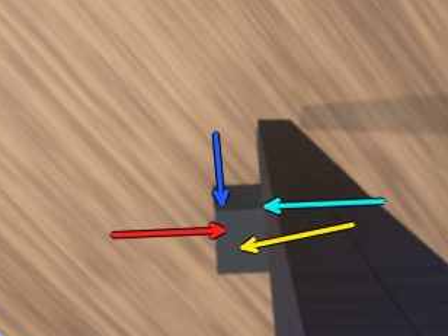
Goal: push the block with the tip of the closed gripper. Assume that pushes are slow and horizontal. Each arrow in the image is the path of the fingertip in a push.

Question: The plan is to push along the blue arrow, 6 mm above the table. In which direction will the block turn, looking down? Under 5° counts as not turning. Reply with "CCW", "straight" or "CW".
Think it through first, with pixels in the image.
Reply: The push goes from [215, 134] to [221, 203].
In the image, it goes mostly down.
The center of mass is at [245, 227]. Projected to the push's height, it's at [244, 222].
The push's line passes left of the center of mass.
Pushing down, left of the center of mass, turns it counterclockwise.
Answer: CCW
